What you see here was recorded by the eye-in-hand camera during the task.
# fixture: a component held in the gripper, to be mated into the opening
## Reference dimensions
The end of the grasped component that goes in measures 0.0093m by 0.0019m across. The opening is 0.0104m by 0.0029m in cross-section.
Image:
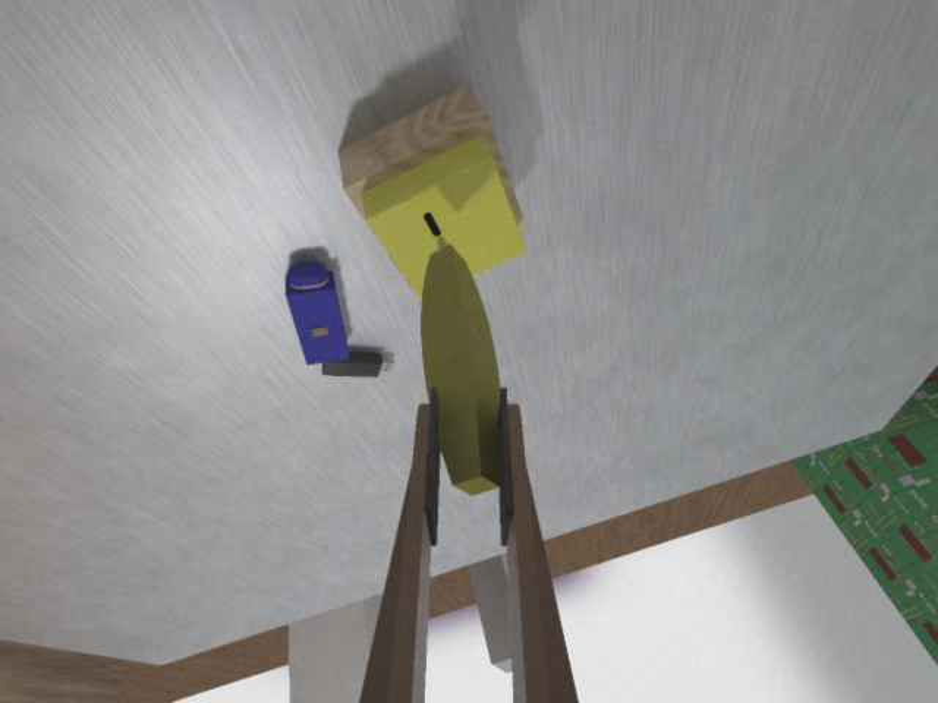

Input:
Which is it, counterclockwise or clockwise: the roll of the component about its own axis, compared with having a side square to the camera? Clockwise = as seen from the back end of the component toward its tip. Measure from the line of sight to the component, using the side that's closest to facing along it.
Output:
Counterclockwise

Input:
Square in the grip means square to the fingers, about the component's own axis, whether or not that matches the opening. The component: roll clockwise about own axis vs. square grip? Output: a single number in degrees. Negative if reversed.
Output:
-30

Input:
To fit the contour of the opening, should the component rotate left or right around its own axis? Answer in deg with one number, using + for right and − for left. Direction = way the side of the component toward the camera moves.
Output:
10

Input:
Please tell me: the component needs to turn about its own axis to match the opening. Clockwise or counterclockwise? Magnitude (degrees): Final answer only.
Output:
Clockwise, 10°

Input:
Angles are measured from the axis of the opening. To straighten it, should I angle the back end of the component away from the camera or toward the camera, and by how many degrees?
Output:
Toward the camera, 2 degrees

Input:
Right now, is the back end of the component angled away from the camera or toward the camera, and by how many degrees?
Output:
Away from the camera, 2 degrees

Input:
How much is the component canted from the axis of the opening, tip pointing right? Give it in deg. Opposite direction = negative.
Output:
8

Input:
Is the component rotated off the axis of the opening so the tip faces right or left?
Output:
Right

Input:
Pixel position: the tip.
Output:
(446, 245)

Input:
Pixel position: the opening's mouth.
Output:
(432, 224)

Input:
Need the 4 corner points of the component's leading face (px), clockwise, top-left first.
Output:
(436, 238), (441, 235), (456, 253), (451, 255)

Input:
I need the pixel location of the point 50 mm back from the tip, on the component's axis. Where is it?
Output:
(463, 377)

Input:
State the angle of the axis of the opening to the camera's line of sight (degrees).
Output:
36°

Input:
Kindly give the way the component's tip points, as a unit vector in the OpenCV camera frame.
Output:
[-0.11, -0.80, 0.59]

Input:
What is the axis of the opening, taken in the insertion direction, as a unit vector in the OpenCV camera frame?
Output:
[-0.23, -0.74, 0.63]

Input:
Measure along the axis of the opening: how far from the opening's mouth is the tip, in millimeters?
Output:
11.7 mm

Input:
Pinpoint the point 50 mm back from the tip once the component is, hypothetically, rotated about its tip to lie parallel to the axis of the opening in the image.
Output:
(487, 366)

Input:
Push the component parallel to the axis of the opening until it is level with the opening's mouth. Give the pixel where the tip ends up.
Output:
(439, 224)
